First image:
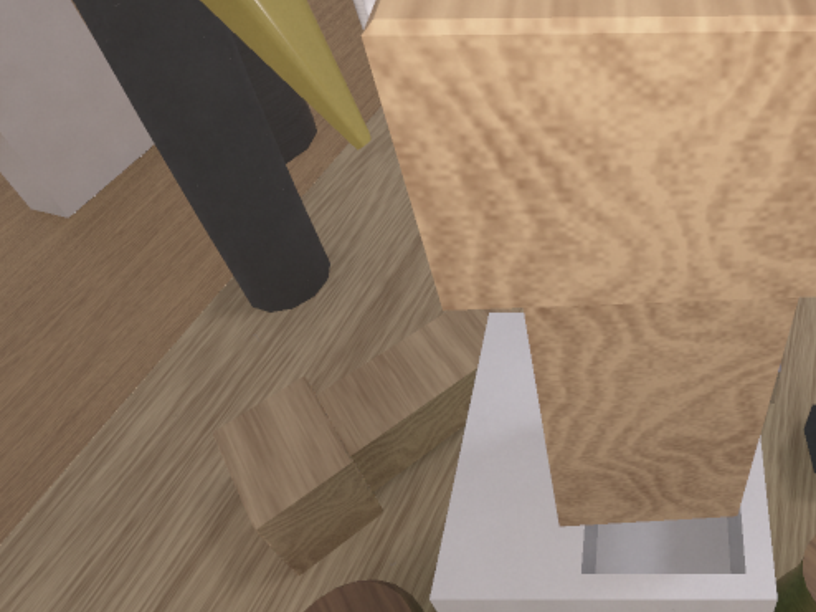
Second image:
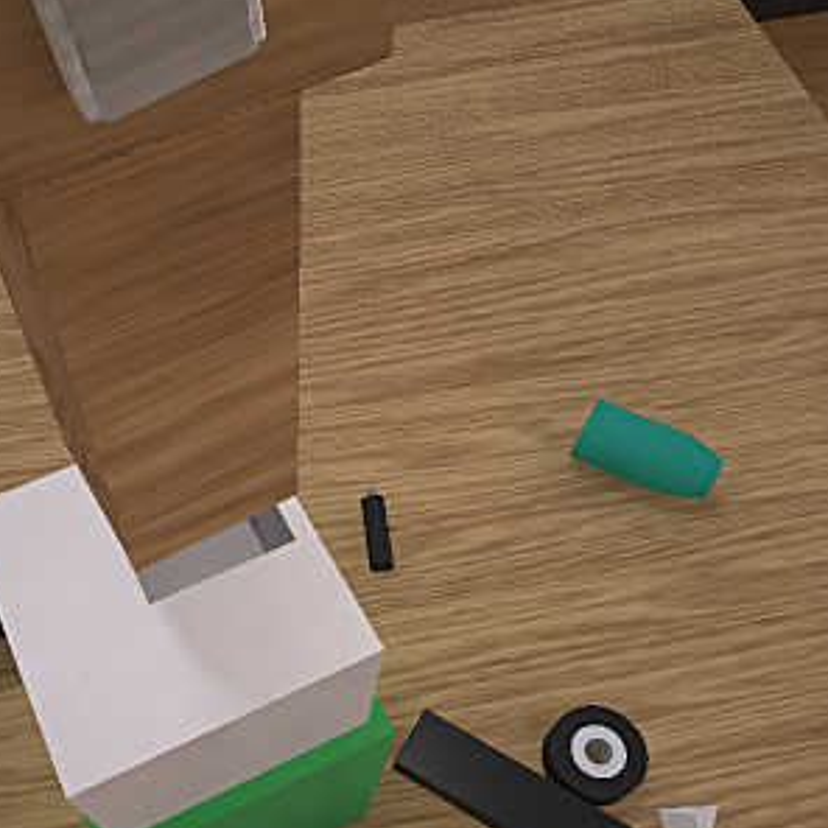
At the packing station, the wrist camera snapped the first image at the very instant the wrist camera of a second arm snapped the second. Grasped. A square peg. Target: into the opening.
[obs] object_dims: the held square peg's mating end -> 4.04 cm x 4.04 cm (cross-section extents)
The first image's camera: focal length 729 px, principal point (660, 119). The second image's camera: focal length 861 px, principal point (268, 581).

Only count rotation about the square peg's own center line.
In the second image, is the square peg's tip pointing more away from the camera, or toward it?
away

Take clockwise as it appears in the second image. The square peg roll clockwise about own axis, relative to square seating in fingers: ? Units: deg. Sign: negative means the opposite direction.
-4

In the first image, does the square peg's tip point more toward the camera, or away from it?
away

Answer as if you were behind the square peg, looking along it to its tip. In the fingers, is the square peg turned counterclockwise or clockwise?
counterclockwise

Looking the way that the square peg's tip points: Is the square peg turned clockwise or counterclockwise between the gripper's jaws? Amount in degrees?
counterclockwise, 4 deg

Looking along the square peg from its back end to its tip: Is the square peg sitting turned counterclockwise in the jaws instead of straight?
yes
